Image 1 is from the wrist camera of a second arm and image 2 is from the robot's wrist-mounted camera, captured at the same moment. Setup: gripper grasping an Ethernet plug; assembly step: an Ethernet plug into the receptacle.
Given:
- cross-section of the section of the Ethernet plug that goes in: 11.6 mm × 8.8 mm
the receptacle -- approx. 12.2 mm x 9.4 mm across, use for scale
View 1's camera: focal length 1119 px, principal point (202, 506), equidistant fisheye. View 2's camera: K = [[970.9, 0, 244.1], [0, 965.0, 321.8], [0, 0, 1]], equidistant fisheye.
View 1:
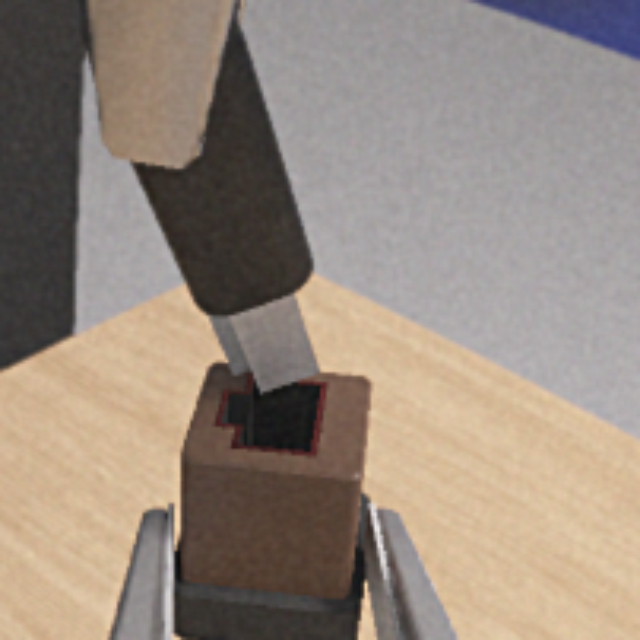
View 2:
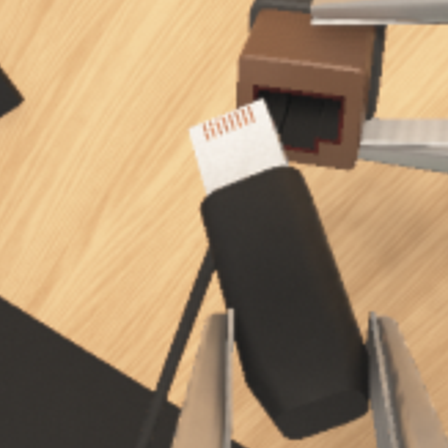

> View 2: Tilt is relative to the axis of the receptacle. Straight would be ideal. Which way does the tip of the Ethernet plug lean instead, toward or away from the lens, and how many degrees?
Toward the lens, 6.0°
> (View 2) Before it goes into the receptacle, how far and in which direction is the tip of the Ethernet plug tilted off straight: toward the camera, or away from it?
6.0° toward the camera
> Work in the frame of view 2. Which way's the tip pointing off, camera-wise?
Toward the camera.
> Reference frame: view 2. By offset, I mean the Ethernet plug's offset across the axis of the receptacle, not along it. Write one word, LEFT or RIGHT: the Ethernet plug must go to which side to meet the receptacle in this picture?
RIGHT
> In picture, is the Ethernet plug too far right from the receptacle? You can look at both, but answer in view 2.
No
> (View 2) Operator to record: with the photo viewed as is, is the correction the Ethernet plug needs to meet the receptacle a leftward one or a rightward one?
Rightward
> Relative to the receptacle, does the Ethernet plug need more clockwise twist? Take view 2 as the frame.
Yes.
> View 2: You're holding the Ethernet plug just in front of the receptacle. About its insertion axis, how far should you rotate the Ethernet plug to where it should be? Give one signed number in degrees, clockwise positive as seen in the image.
+19.7°
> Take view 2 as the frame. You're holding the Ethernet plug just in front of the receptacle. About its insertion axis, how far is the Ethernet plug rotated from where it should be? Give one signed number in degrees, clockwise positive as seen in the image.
-19.7°
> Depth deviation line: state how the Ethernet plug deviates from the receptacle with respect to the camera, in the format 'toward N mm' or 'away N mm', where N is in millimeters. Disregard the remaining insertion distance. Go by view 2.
away 3.8 mm
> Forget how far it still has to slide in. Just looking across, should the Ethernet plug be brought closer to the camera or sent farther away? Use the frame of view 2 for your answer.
closer
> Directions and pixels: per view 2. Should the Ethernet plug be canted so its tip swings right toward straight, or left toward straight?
Right
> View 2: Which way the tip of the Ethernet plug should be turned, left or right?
It should be turned to the right.
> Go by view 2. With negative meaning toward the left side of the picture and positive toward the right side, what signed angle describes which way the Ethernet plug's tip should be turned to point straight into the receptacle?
+26.8°
